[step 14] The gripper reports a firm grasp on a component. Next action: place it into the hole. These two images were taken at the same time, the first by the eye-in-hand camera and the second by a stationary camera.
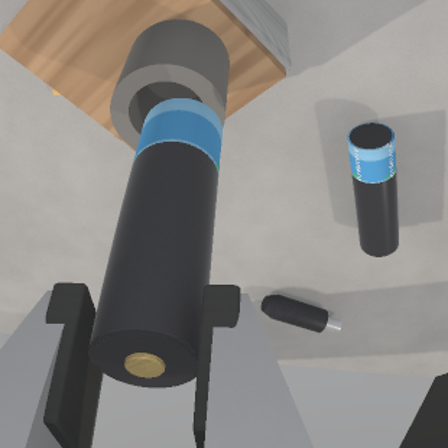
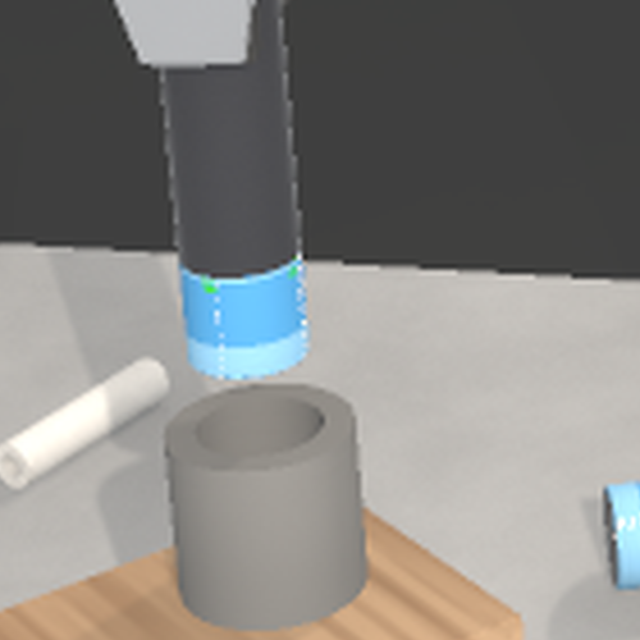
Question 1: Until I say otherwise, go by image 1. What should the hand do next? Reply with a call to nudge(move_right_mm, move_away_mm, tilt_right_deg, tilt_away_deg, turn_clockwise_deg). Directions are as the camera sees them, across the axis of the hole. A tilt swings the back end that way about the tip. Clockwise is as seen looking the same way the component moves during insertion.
nudge(-5.2, 3.5, 0, 0, 0)
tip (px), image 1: (183,130)
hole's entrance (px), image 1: (166,114)
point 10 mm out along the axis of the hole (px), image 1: (162,134)
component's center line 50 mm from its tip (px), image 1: (157,276)
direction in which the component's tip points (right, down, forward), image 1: [0.02, -0.80, 0.60]
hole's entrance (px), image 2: (259,426)
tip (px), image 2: (248,353)
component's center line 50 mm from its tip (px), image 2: (224,84)
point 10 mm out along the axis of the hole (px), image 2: (255,373)
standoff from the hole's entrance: 11 mm
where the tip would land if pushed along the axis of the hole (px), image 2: (254,410)
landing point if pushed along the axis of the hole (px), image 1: (187,107)
